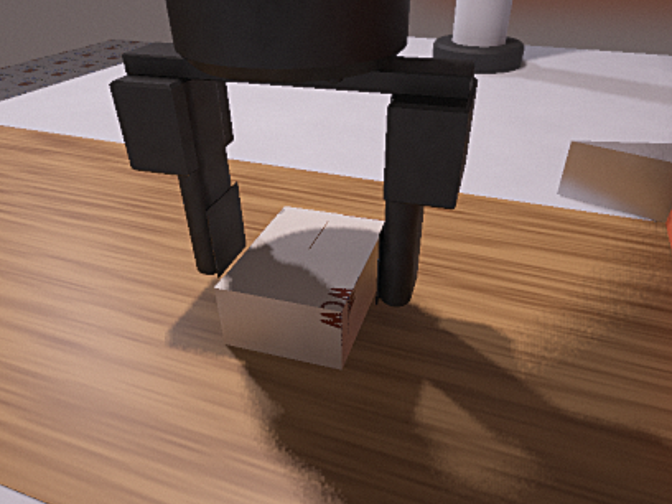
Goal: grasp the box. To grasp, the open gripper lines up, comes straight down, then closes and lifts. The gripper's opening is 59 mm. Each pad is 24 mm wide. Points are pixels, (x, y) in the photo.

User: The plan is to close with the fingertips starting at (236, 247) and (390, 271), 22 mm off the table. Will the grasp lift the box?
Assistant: Yes
